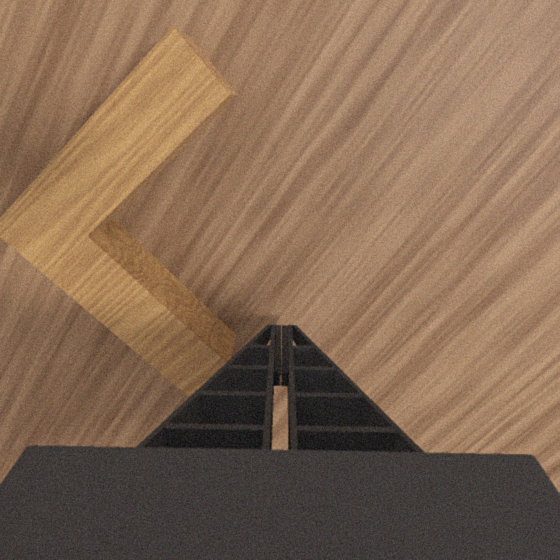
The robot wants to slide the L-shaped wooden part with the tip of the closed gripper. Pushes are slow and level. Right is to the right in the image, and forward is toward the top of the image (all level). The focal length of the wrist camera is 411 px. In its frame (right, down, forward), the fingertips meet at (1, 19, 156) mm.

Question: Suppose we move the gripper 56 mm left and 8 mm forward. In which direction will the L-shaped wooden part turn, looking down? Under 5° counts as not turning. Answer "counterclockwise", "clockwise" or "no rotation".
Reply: clockwise
